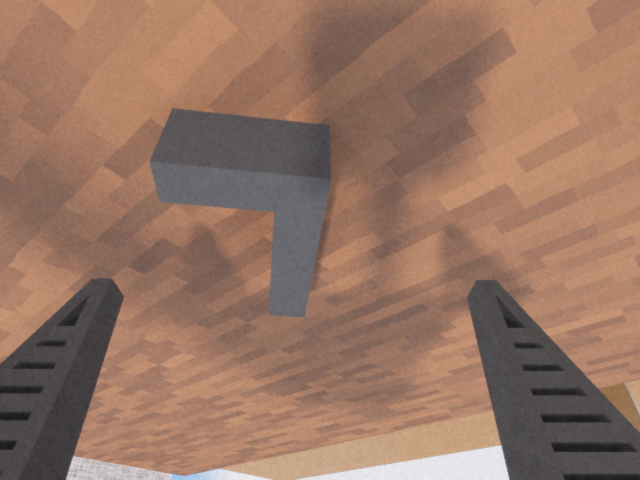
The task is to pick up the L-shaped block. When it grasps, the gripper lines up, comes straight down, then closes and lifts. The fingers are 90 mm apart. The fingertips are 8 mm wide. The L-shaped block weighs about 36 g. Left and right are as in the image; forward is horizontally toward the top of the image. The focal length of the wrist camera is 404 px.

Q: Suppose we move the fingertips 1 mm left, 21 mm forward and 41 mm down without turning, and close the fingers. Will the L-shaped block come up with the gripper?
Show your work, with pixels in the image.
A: Open fingertips: [131, 124] and [452, 125]
Their height above the table: 10 mm
Way in: clear.
The fingers overlap it by 15 mm from their tips.
They meet a corner or a slope.
That's too steep for friction to hold.
Answer: No
